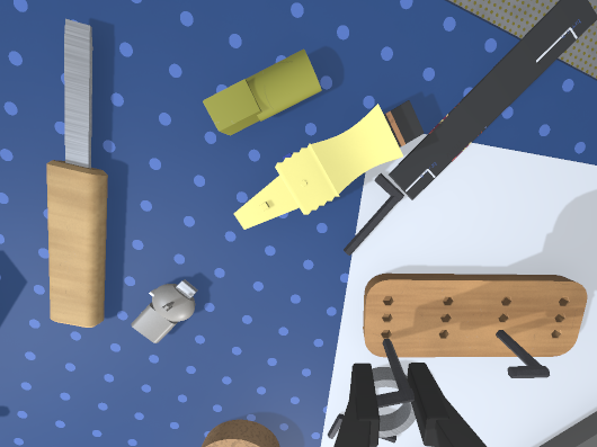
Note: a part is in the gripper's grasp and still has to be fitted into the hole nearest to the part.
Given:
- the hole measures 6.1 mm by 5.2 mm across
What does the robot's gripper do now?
Tilt the part's tail end 3° left and 3° to the near side, pivoting on its tip. Twist it 10° clockwise, as seen from its tail end. Move the part 1.2 mm right and 2.3 mm to the near side. Then slide it straight in.
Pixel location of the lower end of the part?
[386, 341]
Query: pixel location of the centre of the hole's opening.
[386, 334]
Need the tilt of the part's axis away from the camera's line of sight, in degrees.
35°
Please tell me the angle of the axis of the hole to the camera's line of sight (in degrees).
31°
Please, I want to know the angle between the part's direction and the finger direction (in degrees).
3°
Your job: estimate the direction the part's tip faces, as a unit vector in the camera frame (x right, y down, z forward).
[-0.10, -0.30, 0.95]
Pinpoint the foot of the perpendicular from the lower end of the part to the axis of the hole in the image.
[387, 337]
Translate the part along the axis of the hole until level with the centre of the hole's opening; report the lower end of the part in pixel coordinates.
[385, 338]
